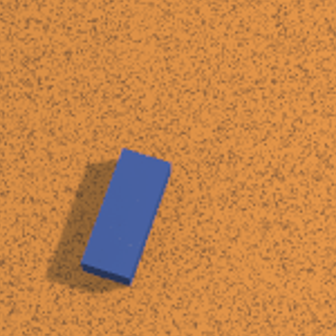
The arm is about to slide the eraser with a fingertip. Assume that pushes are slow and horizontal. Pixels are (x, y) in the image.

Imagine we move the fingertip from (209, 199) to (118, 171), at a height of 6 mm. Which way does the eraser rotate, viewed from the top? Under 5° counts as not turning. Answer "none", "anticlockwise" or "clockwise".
anticlockwise
